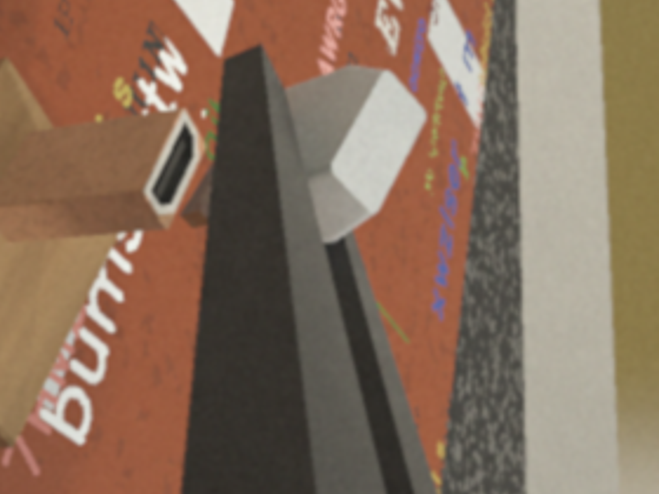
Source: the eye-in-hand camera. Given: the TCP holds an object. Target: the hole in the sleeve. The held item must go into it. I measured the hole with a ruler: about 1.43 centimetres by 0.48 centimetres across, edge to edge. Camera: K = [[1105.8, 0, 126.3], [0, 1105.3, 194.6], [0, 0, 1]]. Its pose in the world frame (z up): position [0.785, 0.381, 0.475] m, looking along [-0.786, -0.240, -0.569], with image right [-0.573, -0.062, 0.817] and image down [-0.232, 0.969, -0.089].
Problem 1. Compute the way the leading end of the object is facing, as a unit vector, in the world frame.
[-0.39, -0.01, -0.92]
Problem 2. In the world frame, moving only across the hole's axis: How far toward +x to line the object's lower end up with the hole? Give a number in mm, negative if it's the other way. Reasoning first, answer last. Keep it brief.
Move toward the bottom of the picture ≈ -3.2 mm, along [-0.30, 0.95, 0.00]
Move away from the viewer ≈ 4.1 mm, along [-0.95, -0.30, 0.00]
x: -3.2 × -0.3 + 4.1 × -0.95 = -2.9 mm
Answer: -2.9
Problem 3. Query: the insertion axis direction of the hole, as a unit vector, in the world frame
[0.00, 0.00, -1.00]
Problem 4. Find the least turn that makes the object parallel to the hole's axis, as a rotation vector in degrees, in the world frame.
[1, -23, 0]
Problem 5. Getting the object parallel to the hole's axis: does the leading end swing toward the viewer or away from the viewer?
Toward
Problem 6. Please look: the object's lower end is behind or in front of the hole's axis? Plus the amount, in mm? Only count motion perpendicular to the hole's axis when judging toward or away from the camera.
4.1 mm in front
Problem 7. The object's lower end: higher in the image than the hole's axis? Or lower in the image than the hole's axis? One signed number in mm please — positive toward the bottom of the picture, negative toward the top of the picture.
3.2
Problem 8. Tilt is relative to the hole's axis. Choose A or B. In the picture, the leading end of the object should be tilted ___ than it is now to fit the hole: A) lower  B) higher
B
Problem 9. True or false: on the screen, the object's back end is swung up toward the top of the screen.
True
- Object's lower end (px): [214, 186]
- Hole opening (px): [175, 167]
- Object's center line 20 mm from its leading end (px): [316, 158]
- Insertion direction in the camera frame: [-0.82, 0.09, 0.57]
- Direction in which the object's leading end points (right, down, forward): [-0.53, 0.16, 0.83]
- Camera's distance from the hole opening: 15.5 cm
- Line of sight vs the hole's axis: 58°
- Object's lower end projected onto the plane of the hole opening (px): [162, 192]
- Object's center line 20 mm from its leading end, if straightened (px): [355, 171]
